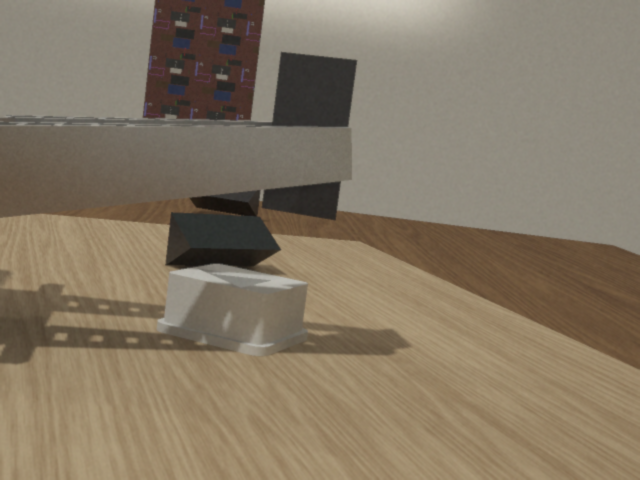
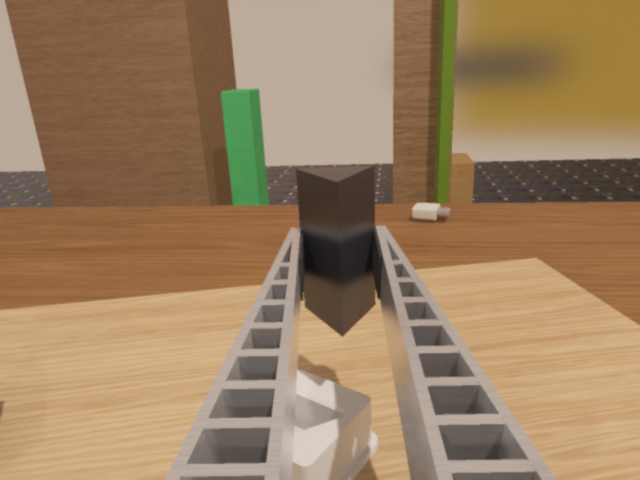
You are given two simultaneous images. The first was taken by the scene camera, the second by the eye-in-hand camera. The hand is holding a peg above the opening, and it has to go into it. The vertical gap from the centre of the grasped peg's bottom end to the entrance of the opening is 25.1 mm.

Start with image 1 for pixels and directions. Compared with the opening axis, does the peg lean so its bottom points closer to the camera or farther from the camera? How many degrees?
0.0 deg

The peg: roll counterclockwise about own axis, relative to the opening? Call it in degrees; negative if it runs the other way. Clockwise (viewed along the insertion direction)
35.1

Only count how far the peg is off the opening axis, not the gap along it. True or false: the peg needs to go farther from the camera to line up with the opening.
True

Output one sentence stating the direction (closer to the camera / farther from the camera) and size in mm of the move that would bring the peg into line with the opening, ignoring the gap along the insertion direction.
Move it 11 mm farther from the camera.
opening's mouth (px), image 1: [240, 277]
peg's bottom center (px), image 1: [305, 213]
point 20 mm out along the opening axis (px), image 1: [247, 217]
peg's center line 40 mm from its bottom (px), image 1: [322, 84]
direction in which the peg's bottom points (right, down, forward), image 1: [-0.13, 0.98, 0.13]
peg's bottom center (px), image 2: [340, 315]
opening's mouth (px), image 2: [301, 411]
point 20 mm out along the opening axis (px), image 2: [297, 357]
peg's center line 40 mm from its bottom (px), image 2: [336, 197]
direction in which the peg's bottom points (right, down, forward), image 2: [0.05, 0.94, 0.34]
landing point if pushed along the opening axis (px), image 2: [343, 379]
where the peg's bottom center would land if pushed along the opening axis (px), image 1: [295, 291]
